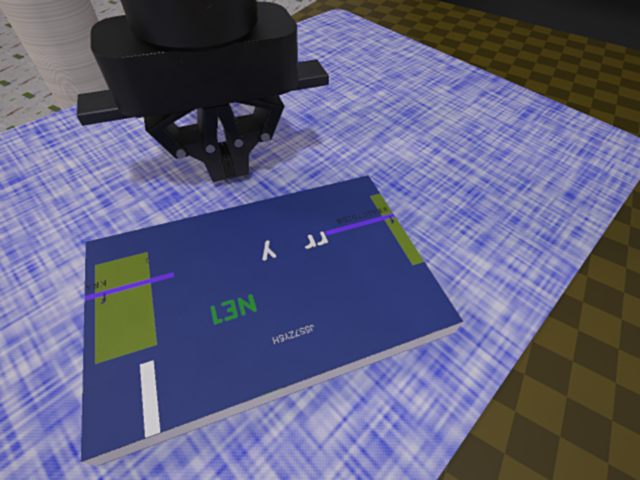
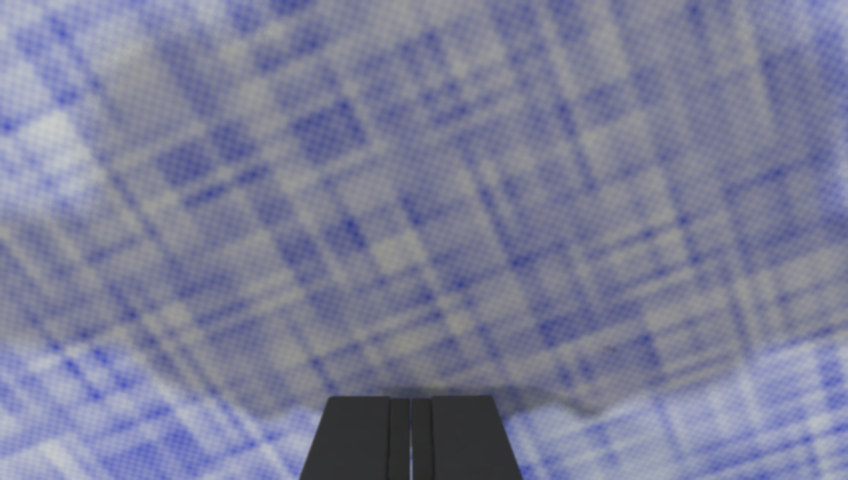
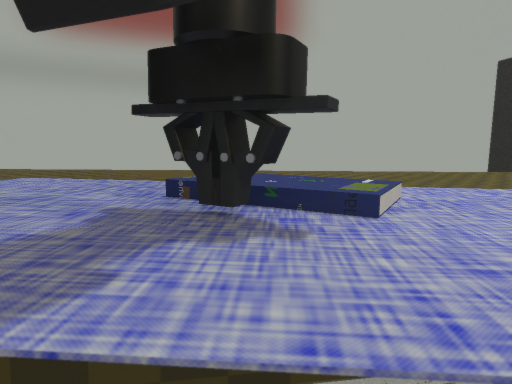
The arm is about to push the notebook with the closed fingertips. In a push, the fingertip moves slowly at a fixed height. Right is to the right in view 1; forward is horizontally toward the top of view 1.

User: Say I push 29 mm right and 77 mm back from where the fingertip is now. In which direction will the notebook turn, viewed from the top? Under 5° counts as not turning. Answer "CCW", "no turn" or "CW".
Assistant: no turn
